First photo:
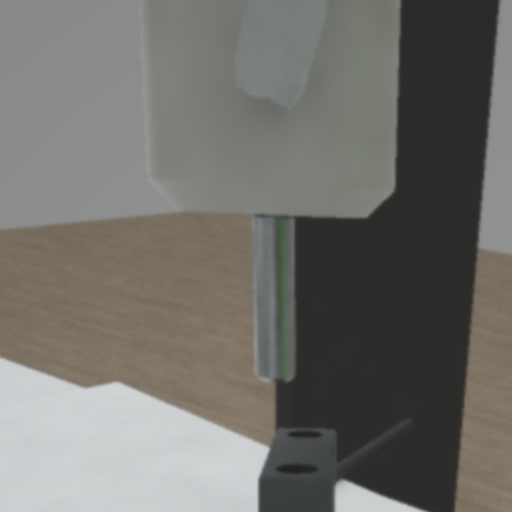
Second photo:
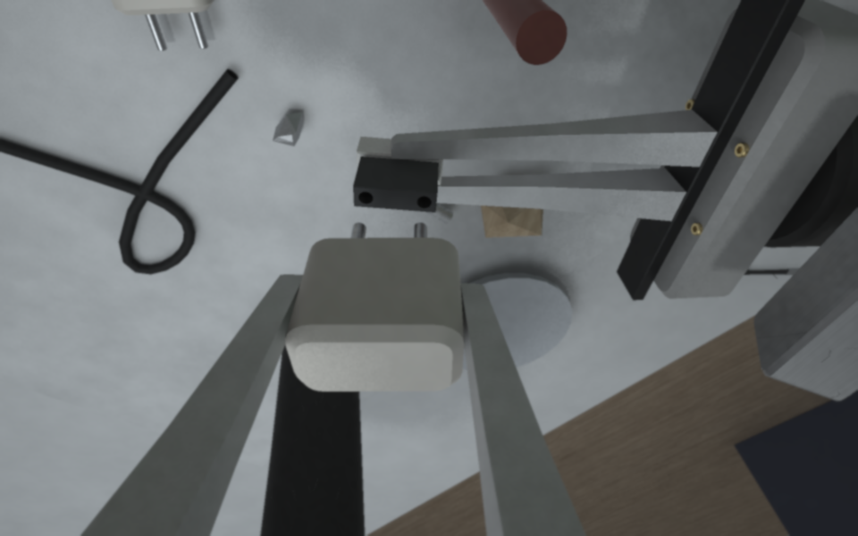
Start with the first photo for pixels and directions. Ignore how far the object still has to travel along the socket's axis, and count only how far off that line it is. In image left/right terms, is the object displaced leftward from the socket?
Yes

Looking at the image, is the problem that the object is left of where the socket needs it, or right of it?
It's left of it.

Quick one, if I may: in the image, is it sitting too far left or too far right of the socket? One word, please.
left

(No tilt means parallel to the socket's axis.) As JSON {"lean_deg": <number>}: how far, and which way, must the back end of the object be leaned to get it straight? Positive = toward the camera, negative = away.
{"lean_deg": -2}

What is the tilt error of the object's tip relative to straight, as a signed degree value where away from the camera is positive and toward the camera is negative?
+2°

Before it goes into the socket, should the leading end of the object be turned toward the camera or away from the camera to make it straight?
toward

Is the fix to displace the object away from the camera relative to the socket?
No
